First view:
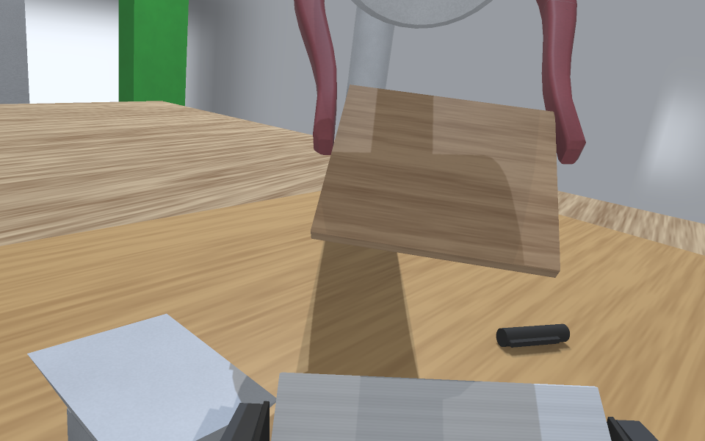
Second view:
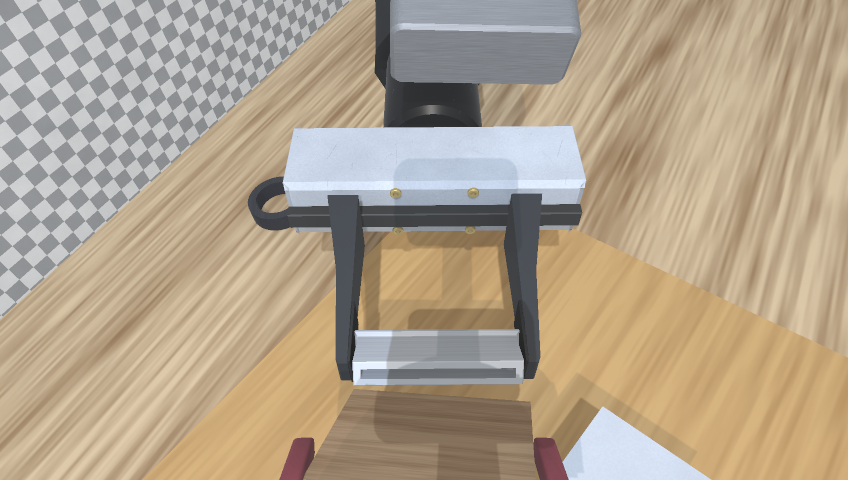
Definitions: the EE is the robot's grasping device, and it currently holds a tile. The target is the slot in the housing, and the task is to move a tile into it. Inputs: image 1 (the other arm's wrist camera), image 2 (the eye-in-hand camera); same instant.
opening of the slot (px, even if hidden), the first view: (434, 388)
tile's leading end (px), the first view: (431, 254)
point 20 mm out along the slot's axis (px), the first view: (429, 299)
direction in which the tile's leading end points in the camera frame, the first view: [-0.18, 0.82, -0.55]
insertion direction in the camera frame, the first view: [-0.04, 0.78, -0.63]
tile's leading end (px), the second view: (440, 399)
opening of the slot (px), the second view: (438, 373)
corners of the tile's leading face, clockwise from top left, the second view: (354, 388), (530, 401), (530, 411), (354, 398)
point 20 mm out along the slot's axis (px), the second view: (439, 405)
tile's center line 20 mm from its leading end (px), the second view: (431, 433)
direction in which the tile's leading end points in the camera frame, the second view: [0.14, -0.20, 0.97]
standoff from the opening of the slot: 27.3 mm
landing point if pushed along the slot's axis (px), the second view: (438, 356)
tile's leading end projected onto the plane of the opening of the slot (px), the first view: (439, 374)

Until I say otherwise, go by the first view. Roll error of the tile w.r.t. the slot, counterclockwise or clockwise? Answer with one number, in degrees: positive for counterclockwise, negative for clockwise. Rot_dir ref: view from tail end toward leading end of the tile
0

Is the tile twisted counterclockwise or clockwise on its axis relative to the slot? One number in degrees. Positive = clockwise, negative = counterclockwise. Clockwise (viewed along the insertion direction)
0

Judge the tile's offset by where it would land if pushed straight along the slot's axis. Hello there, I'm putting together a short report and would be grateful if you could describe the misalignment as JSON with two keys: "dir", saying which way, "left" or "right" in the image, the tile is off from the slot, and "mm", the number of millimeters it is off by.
{"dir": "right", "mm": 1.1}

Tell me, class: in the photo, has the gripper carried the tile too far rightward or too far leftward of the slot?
It has carried it too far rightward.

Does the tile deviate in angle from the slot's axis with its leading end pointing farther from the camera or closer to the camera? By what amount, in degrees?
4° farther

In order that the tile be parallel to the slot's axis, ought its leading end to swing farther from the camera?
no

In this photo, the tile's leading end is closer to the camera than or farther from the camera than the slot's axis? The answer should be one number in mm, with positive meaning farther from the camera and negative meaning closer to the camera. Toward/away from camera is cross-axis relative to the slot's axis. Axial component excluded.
-6.6

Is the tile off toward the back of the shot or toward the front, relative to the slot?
Toward the front

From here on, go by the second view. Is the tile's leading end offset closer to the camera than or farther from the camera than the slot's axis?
closer
